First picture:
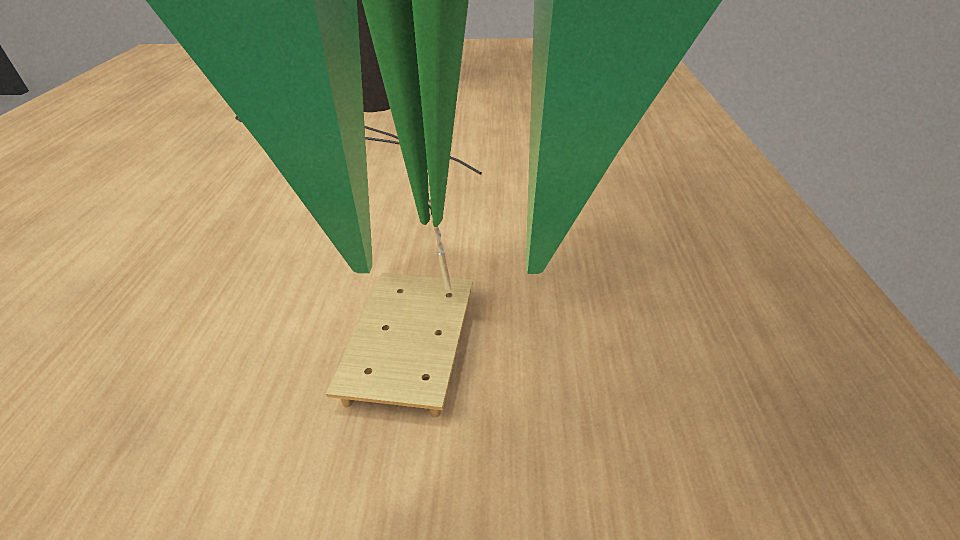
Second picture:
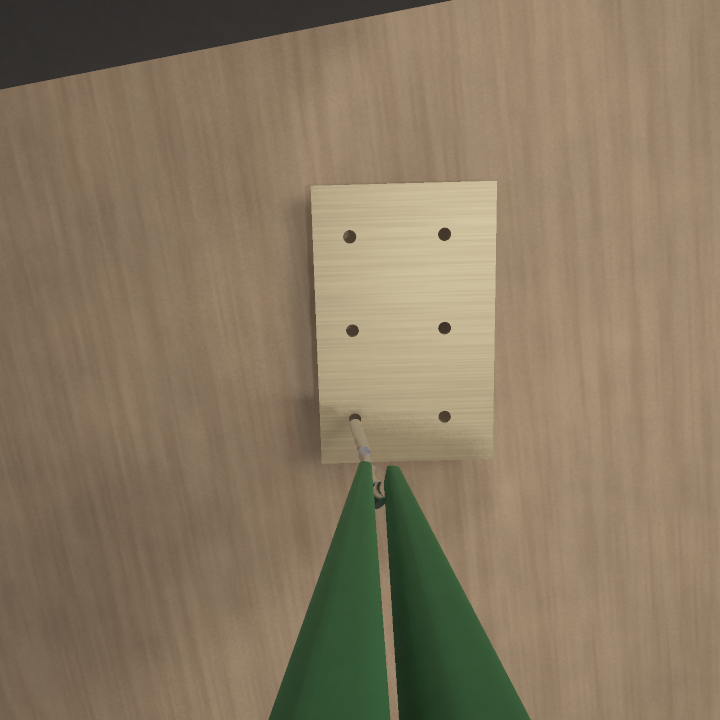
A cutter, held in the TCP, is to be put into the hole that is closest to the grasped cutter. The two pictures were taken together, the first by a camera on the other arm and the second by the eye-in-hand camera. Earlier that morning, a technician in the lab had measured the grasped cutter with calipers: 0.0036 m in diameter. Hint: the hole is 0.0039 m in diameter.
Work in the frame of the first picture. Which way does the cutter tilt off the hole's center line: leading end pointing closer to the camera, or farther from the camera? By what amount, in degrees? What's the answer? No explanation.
2.1° closer

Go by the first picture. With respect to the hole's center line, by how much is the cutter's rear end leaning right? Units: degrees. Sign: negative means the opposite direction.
-4.8

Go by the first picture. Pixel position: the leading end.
(448, 288)

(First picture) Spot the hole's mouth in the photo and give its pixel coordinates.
(449, 295)

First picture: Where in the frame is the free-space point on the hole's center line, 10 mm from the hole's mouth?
(447, 281)

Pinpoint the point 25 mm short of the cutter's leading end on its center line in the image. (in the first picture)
(441, 252)

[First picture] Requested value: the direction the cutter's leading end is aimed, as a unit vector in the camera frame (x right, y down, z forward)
[0.11, 0.78, 0.62]

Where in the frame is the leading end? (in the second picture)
(355, 424)

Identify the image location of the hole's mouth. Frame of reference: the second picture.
(354, 419)

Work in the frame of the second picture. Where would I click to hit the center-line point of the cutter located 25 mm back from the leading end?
(364, 453)

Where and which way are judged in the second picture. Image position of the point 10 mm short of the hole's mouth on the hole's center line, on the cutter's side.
(355, 429)

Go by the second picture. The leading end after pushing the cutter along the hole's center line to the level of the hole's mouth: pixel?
(355, 419)

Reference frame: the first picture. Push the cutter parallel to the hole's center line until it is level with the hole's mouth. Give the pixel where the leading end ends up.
(449, 295)

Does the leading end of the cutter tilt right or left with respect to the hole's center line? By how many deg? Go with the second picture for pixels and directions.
5.1° left
